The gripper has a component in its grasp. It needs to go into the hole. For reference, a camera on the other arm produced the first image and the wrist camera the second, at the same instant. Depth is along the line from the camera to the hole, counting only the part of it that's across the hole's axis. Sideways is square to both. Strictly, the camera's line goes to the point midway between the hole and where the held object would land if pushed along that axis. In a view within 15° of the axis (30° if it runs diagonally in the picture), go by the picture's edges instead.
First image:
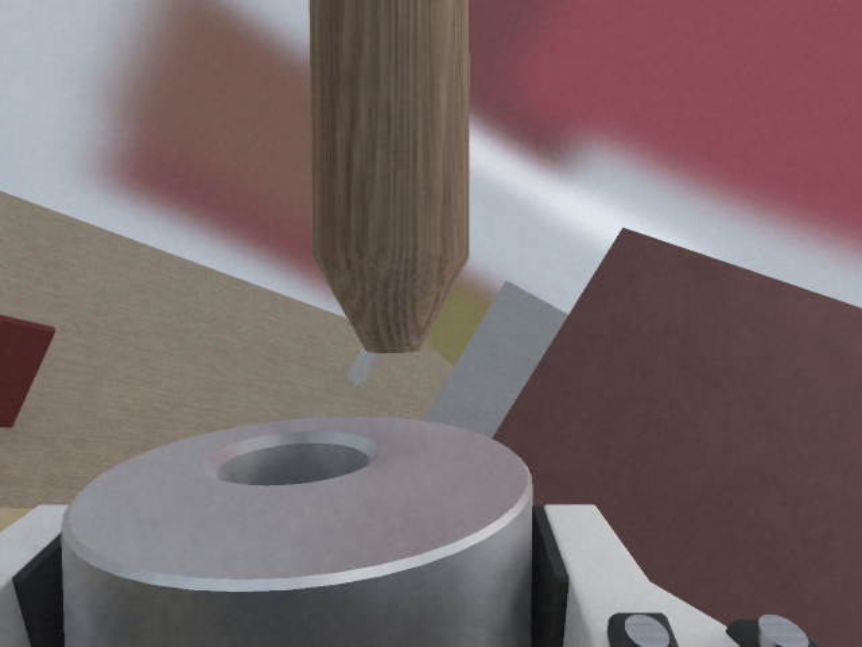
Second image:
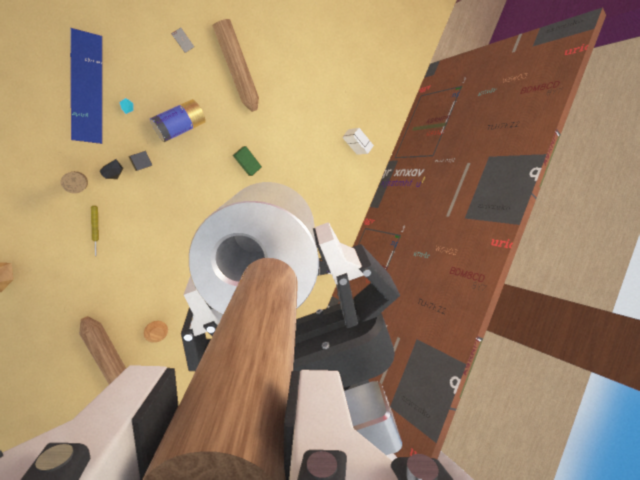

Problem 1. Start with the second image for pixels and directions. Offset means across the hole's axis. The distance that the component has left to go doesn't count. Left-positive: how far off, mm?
-18 mm
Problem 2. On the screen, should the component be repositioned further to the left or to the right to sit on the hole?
It should be repositioned further to the left.
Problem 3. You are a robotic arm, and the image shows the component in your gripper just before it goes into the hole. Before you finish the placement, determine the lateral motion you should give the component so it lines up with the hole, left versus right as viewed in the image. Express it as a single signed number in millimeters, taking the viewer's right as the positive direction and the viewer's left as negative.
-18 mm
